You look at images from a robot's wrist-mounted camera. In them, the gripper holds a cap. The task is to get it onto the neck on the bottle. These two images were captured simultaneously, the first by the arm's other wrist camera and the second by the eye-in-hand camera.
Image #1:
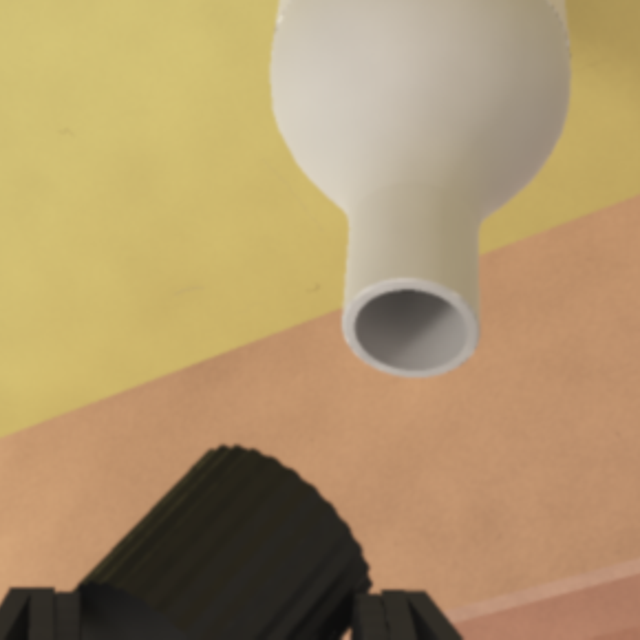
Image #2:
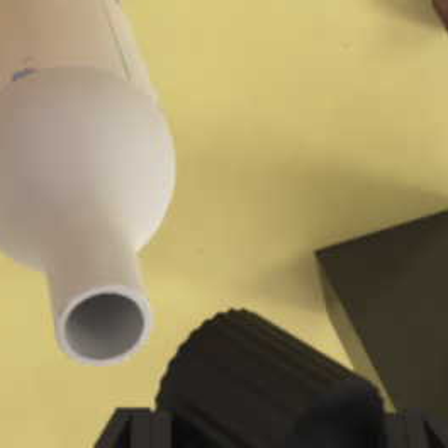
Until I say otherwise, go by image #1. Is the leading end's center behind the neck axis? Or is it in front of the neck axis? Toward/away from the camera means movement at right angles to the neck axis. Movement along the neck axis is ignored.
Behind

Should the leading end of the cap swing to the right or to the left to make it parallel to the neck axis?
Left

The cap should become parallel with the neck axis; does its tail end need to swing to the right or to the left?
Right

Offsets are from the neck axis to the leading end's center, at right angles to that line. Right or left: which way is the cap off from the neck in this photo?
It's off to the left.

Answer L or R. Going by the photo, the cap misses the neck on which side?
L

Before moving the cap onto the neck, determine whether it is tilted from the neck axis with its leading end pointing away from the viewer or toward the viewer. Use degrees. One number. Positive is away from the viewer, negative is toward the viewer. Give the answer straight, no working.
-2

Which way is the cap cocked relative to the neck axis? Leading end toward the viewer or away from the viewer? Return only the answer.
Toward

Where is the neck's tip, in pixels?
(410, 330)

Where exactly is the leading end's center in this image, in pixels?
(281, 532)

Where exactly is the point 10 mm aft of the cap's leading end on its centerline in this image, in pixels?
(208, 614)

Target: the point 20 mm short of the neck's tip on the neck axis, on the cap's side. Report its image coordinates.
(405, 506)

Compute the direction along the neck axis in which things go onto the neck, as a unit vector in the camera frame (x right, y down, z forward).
[0.19, -0.54, 0.82]

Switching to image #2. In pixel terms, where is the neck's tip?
(104, 326)

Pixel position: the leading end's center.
(214, 385)

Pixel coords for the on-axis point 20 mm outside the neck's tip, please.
(129, 440)

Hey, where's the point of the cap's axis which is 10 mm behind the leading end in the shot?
(279, 429)

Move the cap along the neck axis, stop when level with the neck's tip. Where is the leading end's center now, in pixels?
(180, 279)

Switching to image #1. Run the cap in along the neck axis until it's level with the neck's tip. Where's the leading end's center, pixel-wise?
(299, 361)
